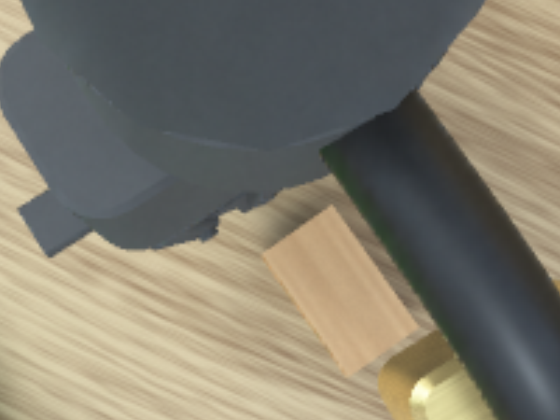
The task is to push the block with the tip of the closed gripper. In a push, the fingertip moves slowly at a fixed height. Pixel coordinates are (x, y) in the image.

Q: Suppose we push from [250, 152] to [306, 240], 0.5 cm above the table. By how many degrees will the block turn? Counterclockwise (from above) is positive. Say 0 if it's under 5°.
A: 0
